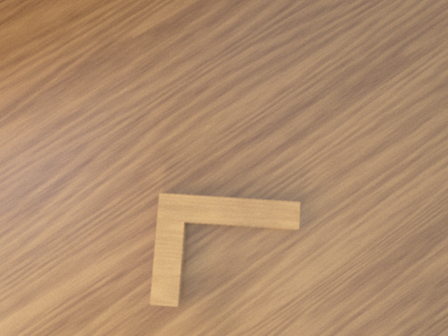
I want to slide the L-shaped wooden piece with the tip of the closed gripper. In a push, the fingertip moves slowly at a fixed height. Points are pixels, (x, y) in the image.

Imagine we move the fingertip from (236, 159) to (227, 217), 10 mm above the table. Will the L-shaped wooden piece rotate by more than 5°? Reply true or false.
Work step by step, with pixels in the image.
In the image, it goes mostly down.
The center of mass is at (206, 230).
The push's line passes right of the center of mass.
Pushing down, right of the center of mass, turns it clockwise.
Answer: true
